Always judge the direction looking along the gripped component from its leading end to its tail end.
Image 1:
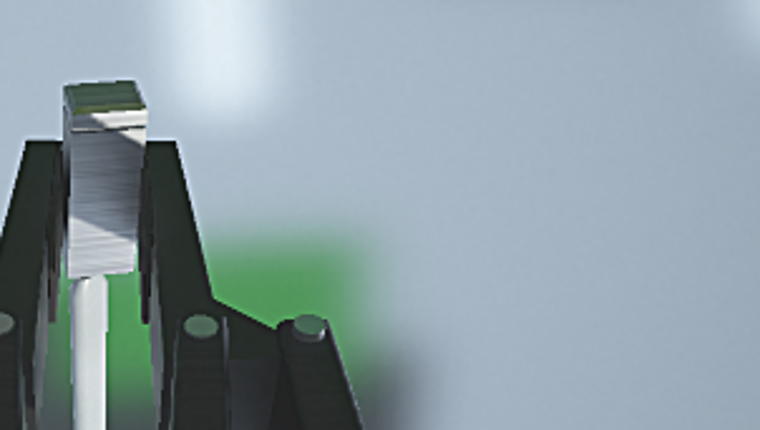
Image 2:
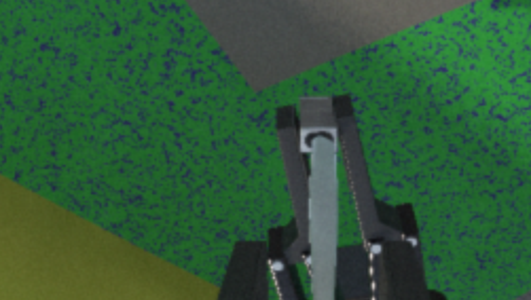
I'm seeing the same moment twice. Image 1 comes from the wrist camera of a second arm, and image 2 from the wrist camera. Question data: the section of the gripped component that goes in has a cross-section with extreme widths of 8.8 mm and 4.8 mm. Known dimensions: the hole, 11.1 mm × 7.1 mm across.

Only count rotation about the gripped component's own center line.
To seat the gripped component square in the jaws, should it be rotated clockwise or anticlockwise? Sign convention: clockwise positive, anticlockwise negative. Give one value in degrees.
25.1
